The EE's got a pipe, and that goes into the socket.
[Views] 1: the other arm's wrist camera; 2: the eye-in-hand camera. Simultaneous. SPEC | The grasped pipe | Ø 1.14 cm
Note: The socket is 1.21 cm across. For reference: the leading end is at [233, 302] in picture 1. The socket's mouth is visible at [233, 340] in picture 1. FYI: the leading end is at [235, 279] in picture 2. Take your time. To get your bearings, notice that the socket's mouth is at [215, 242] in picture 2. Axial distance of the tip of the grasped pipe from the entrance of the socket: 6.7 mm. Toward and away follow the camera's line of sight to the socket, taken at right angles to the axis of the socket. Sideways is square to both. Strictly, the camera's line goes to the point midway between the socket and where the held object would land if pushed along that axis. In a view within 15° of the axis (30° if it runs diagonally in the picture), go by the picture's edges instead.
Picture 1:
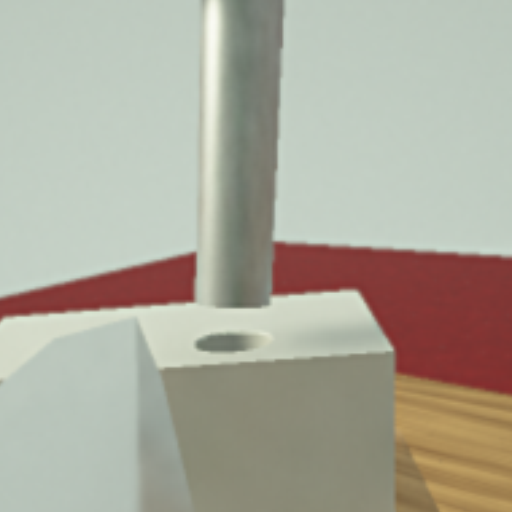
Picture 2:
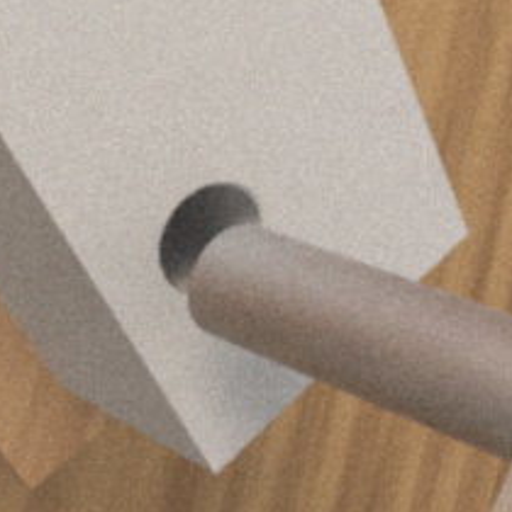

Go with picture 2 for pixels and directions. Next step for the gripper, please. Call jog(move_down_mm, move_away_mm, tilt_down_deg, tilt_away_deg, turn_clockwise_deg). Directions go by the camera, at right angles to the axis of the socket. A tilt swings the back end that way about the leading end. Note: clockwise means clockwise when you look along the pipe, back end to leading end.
jog(-2.7, 1.1, 0, -7, 0)
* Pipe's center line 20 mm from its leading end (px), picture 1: [237, 165]
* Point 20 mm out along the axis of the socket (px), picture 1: [222, 212]
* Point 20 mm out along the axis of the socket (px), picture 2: [342, 289]
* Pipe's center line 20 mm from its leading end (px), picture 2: [388, 339]
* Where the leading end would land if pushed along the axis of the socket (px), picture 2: [195, 263]
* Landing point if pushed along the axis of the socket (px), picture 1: [236, 345]
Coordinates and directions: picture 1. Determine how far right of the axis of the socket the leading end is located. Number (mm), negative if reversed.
0.5
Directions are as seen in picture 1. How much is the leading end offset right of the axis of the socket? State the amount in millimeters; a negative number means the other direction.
0.5
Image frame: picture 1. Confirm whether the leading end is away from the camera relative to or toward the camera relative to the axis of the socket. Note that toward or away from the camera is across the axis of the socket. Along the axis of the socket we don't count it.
Toward
